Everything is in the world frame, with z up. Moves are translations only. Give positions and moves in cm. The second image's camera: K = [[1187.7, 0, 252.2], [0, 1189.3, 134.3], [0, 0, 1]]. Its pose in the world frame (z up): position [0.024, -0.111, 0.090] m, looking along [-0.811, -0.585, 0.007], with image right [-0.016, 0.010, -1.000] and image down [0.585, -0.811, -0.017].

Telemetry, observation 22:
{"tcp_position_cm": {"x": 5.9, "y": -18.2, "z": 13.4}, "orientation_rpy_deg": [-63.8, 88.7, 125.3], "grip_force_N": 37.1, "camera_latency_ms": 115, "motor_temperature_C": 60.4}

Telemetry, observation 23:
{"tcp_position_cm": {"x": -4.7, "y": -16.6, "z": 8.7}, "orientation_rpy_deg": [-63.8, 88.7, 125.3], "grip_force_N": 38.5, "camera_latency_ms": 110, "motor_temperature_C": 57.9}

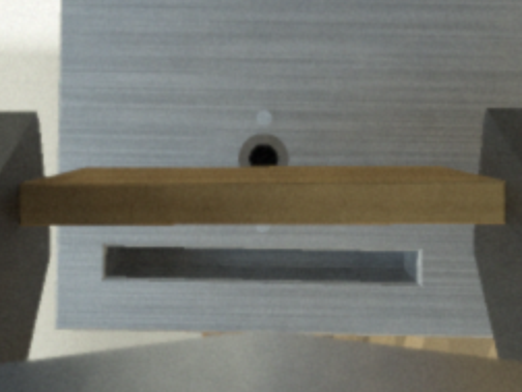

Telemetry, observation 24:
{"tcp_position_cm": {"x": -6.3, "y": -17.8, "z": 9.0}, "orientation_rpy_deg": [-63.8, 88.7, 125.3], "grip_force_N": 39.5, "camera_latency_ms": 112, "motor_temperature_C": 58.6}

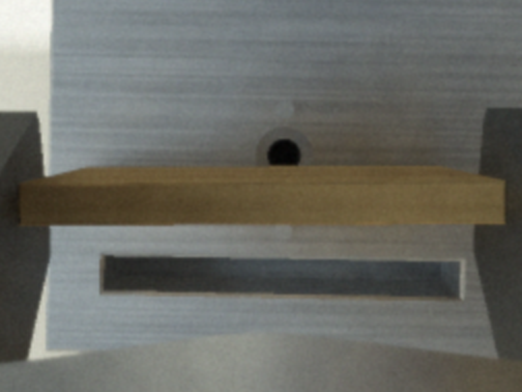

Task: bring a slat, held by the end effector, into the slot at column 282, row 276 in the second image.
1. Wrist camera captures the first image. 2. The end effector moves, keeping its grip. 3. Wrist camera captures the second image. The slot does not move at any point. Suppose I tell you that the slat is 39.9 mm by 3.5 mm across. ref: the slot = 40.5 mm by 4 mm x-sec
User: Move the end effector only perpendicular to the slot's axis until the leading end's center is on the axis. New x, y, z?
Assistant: {"x": -5.7, "y": -18.7, "z": 8.8}
